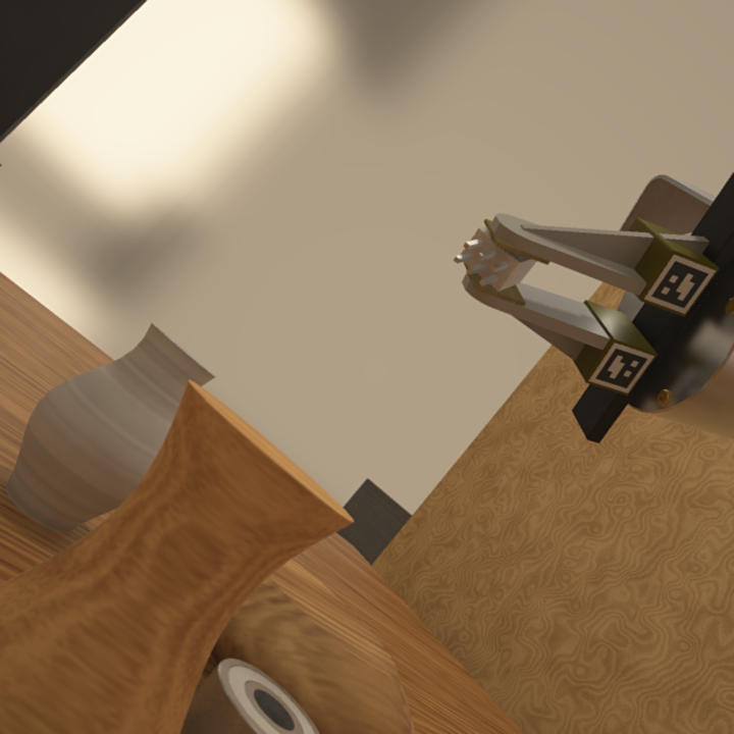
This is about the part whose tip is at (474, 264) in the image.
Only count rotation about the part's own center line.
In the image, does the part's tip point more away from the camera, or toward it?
Toward
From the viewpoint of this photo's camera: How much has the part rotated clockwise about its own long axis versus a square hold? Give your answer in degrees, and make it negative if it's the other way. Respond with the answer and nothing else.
9
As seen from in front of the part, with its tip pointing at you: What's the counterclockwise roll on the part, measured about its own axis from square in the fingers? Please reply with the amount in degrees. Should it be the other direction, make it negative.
-9
